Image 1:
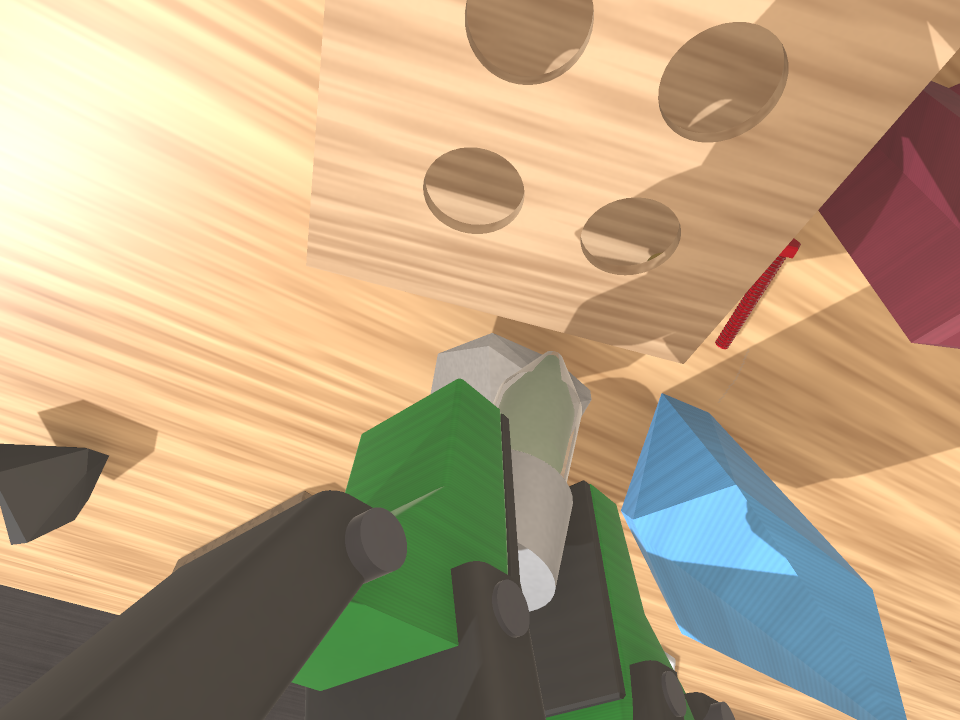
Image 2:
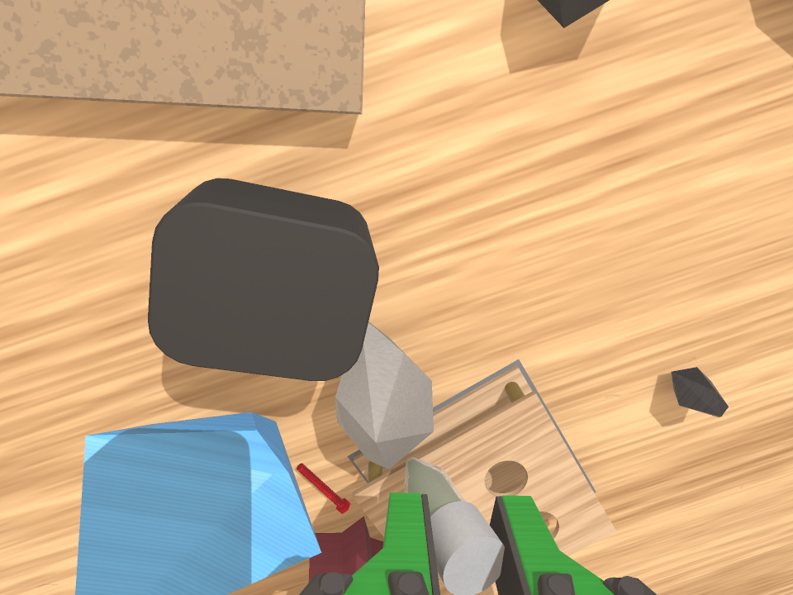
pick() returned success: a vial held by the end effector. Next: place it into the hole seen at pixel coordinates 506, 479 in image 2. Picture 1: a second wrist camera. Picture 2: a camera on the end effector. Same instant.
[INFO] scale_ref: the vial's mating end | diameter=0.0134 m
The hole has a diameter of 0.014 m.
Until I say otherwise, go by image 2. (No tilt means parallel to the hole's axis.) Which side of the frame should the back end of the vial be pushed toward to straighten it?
Left
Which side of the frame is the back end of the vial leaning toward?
Right
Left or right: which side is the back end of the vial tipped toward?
Right
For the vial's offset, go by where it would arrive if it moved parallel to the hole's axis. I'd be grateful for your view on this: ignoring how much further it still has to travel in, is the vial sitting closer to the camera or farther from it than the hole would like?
closer
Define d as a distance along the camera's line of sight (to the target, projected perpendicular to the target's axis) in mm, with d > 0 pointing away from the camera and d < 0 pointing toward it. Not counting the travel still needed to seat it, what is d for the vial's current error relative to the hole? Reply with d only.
-18.2
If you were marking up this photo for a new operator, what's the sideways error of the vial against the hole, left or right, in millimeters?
Left, 26.8 mm
